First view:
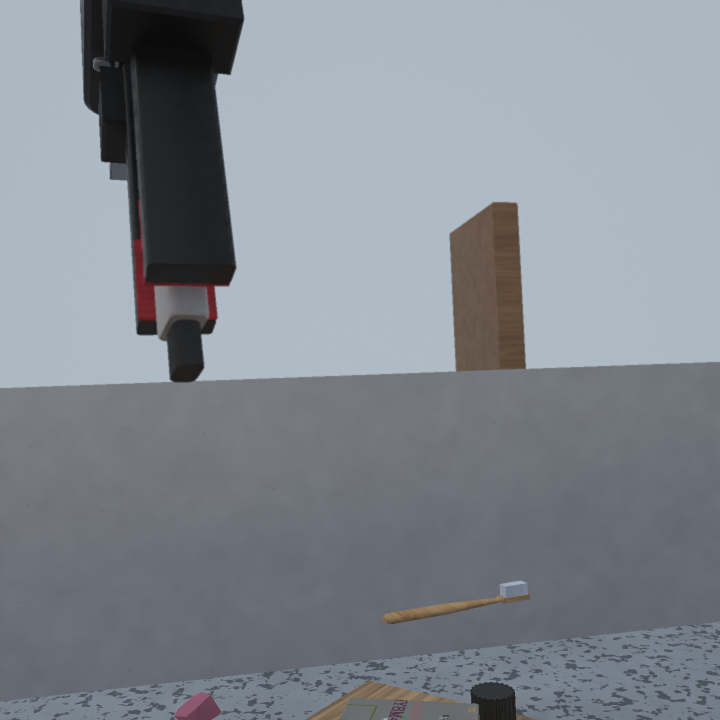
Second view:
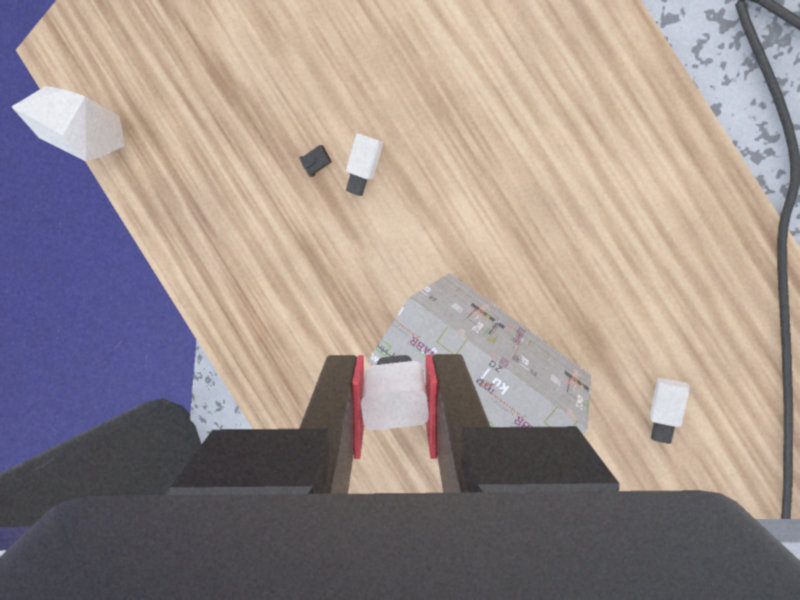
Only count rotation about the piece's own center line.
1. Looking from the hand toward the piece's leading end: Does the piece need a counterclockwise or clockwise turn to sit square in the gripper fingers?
Clockwise
